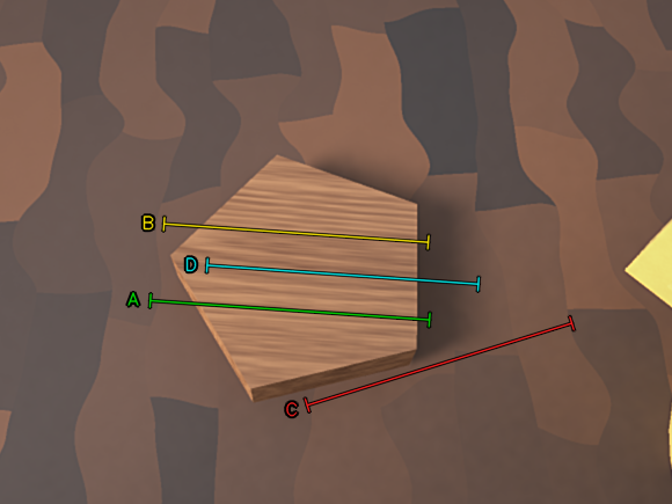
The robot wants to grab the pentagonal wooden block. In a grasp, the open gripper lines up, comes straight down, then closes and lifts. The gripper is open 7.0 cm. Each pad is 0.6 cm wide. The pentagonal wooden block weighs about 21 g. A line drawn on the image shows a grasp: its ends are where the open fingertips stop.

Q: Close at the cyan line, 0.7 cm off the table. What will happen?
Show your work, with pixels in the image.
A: Open fingertips: (207, 265) and (478, 284)
Way in: a finger hits the pentagonal wooden block at (201, 266).
Answer: A finger hits the pentagonal wooden block on the way in.
